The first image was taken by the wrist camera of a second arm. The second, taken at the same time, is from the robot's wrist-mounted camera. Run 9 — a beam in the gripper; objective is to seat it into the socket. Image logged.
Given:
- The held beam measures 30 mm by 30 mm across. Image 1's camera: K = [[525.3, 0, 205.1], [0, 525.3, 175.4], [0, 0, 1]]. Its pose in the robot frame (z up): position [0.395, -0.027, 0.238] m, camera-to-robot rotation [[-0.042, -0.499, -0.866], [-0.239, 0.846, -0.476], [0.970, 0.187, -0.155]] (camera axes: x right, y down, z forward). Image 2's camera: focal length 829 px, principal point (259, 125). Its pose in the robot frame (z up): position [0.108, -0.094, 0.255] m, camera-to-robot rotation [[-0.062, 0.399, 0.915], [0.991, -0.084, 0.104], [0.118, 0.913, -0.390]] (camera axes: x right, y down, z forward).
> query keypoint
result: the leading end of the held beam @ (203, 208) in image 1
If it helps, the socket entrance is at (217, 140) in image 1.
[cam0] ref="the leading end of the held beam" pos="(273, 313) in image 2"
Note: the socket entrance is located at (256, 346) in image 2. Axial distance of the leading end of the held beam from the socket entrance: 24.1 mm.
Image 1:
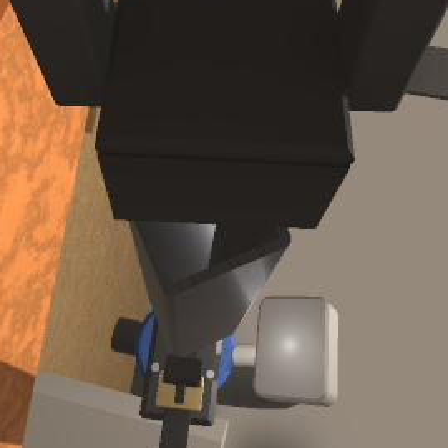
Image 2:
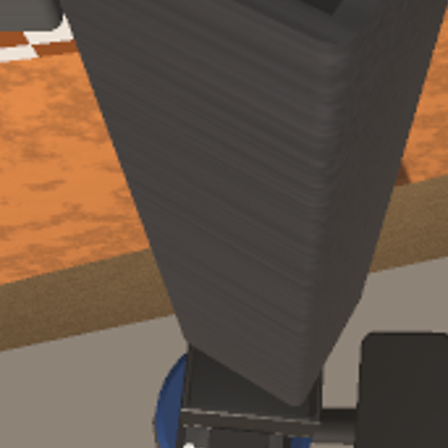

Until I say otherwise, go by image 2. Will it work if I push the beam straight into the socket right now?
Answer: Not yet. Swing the beam's tail end 4.0 deg right, pivoting on its leading end. Turn it 26.1 deg counterclockwise, as seen from its tail end. Move the beam 2.5 mm left and 1.4 mm toward the bottom of the picture. Then guide it straight in.
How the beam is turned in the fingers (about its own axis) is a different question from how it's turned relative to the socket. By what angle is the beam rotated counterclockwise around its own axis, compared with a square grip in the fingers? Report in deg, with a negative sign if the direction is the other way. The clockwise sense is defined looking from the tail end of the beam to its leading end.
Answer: -30.6
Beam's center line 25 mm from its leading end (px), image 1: (199, 242)
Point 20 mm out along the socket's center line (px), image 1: (211, 191)
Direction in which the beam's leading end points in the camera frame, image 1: [0.04, -0.42, -0.91]
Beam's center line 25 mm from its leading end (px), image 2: (273, 276)
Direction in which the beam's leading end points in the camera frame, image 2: [0.02, 0.49, 0.87]
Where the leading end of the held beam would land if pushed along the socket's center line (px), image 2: (266, 340)
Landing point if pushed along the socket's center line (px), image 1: (208, 151)
